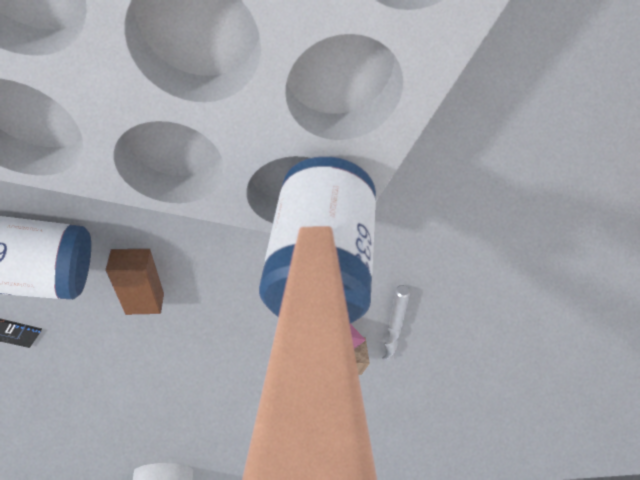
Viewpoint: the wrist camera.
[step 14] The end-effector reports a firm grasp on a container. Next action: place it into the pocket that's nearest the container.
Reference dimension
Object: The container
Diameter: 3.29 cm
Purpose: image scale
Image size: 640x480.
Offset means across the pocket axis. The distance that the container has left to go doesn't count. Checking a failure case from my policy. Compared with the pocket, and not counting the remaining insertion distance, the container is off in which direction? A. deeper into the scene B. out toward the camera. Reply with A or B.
B
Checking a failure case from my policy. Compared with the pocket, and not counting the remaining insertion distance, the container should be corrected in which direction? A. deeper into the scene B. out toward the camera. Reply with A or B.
A
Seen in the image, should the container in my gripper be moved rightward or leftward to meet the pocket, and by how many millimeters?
Leftward, 12.4 mm
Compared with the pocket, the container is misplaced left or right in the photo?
Right
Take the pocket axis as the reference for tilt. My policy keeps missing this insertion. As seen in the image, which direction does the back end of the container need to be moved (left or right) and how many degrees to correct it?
Right, 11 degrees
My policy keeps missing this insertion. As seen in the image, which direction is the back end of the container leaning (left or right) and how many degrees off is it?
Left, 11 degrees
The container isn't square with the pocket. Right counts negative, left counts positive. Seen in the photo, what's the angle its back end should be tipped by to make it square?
-11°
